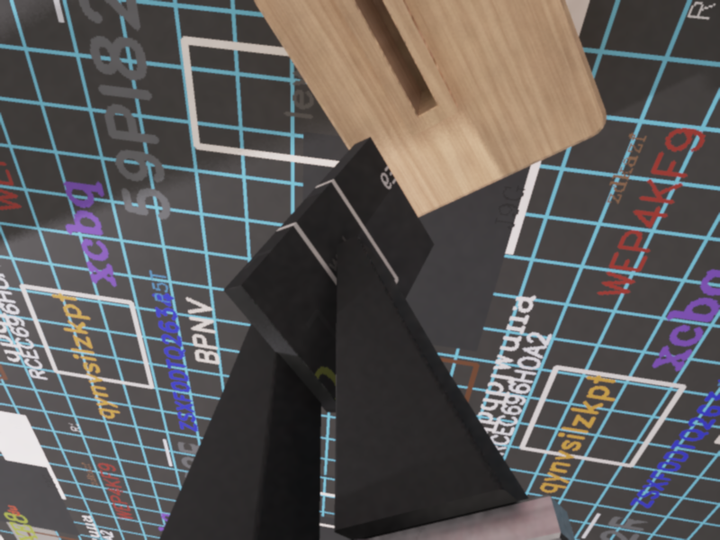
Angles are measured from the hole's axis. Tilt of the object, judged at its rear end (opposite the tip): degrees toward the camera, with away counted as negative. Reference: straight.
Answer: -11°
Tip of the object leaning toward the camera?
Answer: Yes
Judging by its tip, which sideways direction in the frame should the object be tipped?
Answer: Left
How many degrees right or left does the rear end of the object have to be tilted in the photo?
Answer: 14° right.
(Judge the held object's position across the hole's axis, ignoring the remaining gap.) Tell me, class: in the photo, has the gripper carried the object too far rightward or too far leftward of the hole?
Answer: It has carried it too far rightward.
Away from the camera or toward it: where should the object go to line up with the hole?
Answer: Toward it
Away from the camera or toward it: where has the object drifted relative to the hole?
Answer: Away from it
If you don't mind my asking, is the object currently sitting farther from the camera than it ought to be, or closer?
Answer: farther
